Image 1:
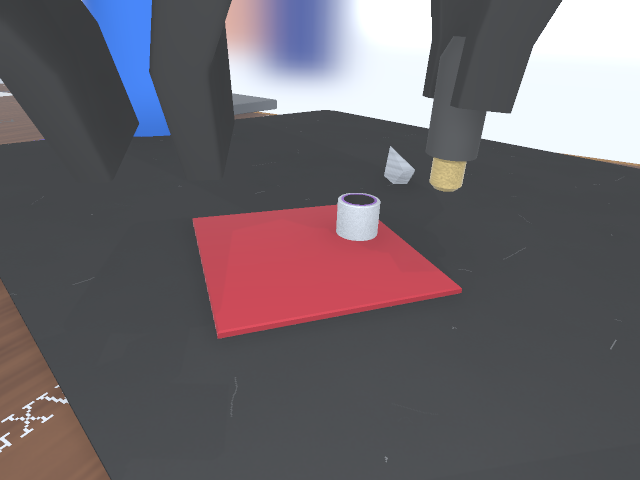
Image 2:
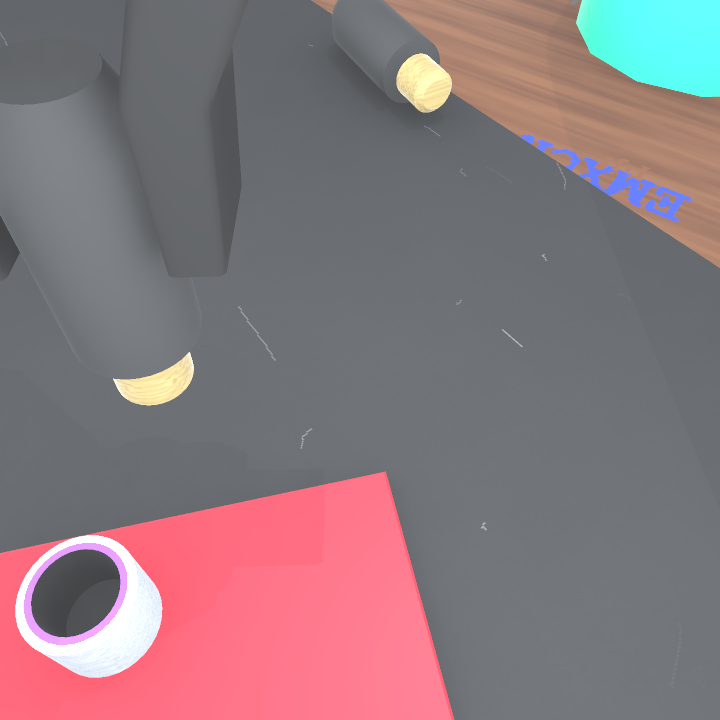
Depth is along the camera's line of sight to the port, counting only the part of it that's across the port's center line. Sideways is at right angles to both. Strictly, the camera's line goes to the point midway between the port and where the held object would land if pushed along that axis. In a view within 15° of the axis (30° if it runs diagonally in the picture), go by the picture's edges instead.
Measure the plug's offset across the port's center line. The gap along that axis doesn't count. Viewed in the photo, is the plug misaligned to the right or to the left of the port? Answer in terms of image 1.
Right
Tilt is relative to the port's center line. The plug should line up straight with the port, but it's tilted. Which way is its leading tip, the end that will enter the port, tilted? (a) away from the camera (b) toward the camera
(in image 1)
a
